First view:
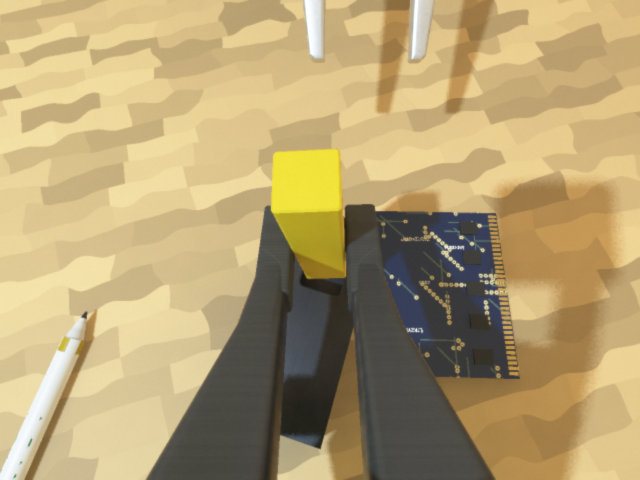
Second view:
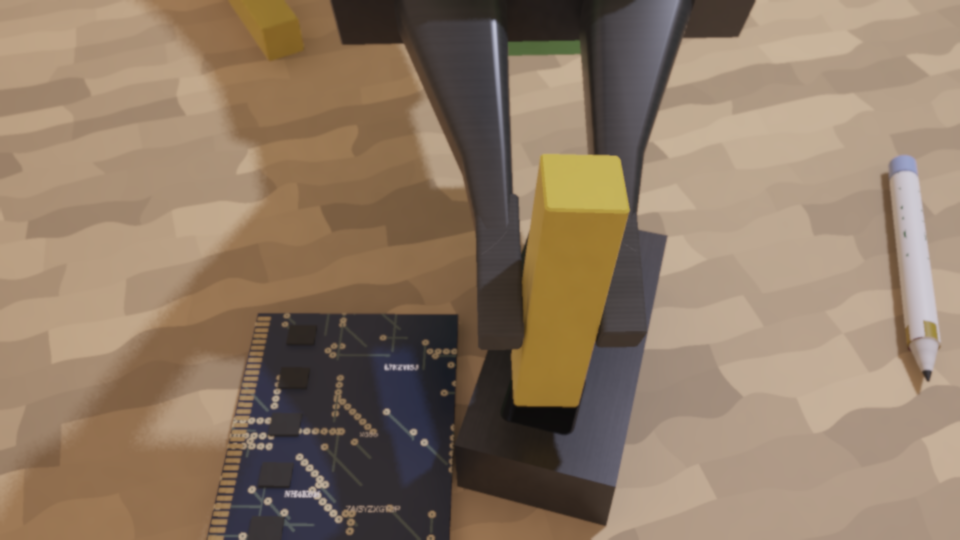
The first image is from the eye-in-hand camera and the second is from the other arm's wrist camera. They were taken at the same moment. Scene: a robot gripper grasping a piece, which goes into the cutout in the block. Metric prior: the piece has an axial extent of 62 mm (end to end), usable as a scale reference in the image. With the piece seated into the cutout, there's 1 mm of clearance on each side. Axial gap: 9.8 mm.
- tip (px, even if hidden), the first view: [326, 259]
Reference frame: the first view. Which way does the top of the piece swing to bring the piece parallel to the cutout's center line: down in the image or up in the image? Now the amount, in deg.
up, 1°
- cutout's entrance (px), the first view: [324, 270]
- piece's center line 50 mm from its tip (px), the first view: [311, 202]
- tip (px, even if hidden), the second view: [544, 379]
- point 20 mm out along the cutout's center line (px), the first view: [324, 255]
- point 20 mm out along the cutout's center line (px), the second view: [547, 348]
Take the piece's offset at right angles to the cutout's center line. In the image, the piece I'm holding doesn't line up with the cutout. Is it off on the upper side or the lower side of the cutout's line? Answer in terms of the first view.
upper
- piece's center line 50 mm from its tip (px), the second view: [574, 227]
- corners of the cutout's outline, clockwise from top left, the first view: [311, 245], [350, 256], [339, 296], [298, 284]
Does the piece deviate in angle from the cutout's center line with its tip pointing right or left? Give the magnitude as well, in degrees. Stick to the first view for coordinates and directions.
right, 4°
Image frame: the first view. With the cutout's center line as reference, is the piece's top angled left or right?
left
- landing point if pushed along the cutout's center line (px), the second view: [542, 402]
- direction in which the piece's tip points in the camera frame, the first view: [0.08, 0.32, 0.94]
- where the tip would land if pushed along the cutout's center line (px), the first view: [326, 266]
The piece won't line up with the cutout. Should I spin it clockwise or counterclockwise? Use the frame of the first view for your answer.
Spin it 17° clockwise.
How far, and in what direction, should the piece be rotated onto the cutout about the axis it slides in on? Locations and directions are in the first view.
17 degrees clockwise
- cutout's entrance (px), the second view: [543, 396]
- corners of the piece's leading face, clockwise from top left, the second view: [513, 354], [571, 355], [576, 405], [515, 404]
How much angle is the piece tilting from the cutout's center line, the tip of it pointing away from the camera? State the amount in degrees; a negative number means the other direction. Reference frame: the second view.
-1
